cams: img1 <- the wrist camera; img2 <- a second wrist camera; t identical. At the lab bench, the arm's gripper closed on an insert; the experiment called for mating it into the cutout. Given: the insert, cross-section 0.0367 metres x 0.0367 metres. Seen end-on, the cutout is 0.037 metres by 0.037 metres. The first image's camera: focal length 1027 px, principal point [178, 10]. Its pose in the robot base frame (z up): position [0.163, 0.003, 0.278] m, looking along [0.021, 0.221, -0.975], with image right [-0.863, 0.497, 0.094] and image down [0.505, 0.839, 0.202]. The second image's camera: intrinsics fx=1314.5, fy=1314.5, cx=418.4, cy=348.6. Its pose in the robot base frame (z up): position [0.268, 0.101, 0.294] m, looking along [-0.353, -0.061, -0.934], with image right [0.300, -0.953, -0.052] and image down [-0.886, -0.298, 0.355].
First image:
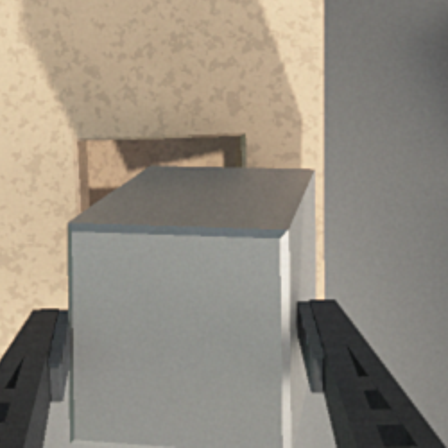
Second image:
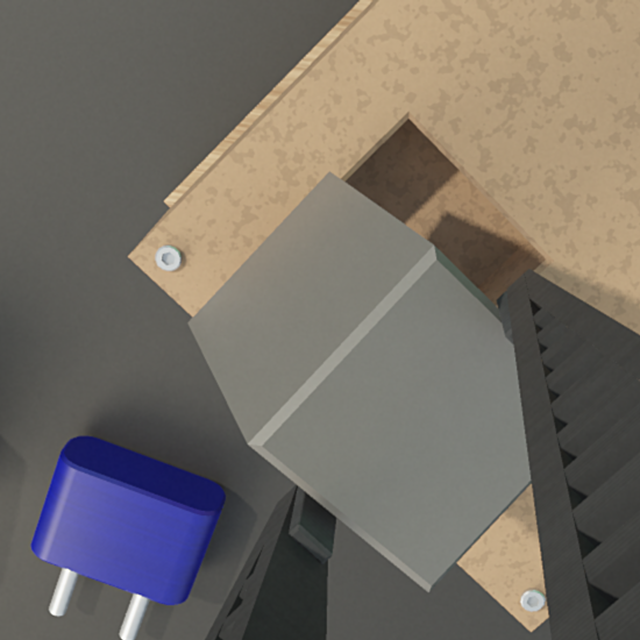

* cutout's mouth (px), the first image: [162, 217]
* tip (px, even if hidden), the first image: [233, 249]
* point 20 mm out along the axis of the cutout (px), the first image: [161, 255]
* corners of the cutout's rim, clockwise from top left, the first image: [76, 142], [241, 137], [244, 289], [85, 294]
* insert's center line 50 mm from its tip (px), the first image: [190, 317]
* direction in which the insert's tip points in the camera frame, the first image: [0.20, -0.01, 0.98]
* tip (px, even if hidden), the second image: [329, 311]
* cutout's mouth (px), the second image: [407, 259]
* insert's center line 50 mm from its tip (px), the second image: [407, 398]
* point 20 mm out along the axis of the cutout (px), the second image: [407, 286]
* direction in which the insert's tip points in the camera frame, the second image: [-0.29, -0.29, 0.91]
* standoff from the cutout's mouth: 8.4 mm
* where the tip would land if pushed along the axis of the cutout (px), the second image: [331, 298]
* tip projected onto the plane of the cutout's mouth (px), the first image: [230, 233]
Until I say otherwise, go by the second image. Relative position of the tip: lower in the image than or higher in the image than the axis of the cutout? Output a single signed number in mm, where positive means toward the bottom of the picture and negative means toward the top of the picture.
7.7
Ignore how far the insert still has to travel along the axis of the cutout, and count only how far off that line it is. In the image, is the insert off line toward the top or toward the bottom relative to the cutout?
Toward the bottom
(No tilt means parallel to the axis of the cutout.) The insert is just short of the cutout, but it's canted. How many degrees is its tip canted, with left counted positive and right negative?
+16.6°
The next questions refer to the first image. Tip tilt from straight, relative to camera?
12.2° away from the camera.
